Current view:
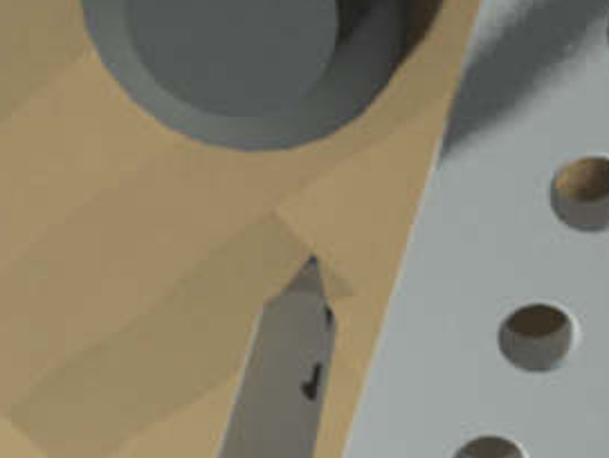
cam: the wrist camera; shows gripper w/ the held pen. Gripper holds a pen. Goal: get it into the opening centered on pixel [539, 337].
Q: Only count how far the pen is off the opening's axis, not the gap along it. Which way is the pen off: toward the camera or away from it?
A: Toward the camera, 11 mm.
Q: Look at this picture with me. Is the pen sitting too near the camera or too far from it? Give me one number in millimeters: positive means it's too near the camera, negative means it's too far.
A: +11 mm
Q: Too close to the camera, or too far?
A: Too close.
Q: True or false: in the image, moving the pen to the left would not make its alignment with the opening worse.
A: False
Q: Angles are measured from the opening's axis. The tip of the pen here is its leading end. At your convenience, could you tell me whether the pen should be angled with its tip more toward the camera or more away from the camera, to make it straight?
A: Away
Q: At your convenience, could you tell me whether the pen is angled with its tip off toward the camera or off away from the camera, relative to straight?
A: Toward
